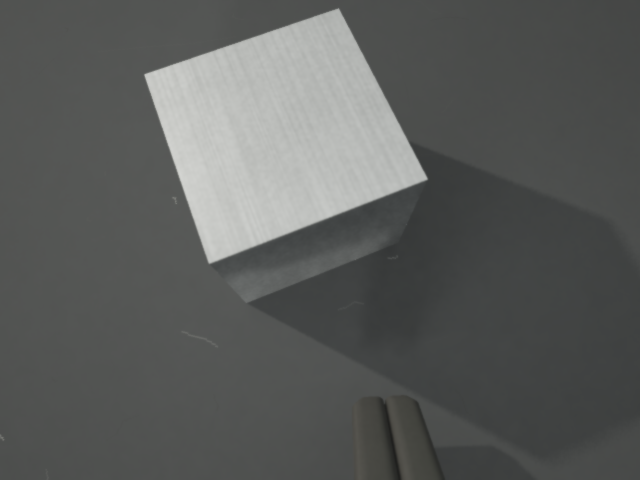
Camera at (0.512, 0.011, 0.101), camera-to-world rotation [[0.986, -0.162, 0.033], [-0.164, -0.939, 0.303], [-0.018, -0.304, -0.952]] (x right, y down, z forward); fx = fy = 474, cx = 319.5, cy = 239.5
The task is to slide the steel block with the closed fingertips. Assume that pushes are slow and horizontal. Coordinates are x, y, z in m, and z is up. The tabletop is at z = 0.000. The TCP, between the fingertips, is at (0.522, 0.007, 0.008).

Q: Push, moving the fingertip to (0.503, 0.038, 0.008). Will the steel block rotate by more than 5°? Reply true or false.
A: true
